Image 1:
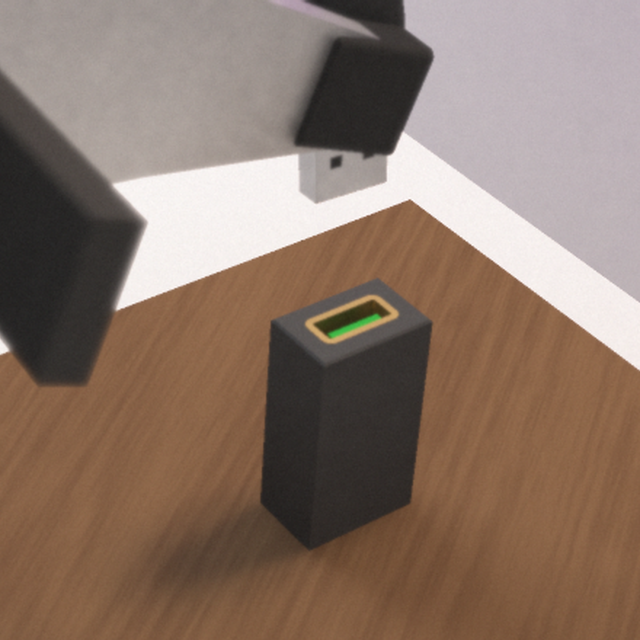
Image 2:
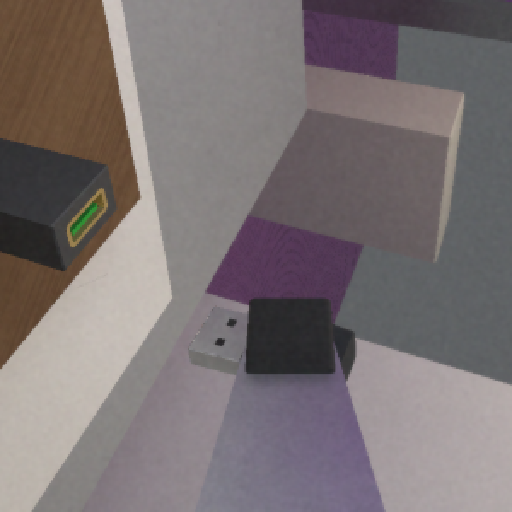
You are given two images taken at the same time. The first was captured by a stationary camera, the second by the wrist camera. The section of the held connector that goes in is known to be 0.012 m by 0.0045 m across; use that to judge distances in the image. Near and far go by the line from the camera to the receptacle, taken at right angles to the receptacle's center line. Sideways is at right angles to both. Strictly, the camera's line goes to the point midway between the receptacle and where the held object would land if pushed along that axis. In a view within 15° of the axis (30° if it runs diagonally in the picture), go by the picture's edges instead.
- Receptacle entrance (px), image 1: [352, 319]
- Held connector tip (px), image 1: [342, 187]
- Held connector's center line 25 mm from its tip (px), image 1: [345, 20]
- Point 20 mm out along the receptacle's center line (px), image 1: [361, 212]
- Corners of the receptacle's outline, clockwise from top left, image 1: [311, 324], [373, 299], [392, 314], [330, 339]
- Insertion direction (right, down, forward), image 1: [-0.02, 0.79, 0.62]
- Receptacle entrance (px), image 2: [87, 217]
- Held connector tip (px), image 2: [202, 334]
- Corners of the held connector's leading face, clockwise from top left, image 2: [214, 305], [217, 321], [190, 364], [186, 348]
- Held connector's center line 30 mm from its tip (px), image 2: [341, 368]
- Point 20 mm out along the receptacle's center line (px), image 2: [164, 238]
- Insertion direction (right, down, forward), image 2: [-0.93, -0.19, 0.31]
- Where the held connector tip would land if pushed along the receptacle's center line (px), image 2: [62, 288]
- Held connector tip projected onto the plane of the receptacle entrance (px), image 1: [326, 381]

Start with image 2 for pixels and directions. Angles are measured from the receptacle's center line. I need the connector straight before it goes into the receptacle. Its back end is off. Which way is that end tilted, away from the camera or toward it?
Toward the camera.

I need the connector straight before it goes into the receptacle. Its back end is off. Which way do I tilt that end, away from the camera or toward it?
Away from the camera.

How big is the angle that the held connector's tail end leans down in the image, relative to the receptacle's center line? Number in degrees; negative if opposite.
-4

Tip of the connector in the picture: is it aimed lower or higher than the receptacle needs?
lower

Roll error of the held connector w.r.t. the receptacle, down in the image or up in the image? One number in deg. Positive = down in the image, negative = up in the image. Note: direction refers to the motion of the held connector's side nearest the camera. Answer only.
-4

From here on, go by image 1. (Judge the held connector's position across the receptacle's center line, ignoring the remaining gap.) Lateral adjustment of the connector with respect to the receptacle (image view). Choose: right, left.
Right

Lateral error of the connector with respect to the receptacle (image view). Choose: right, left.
Left
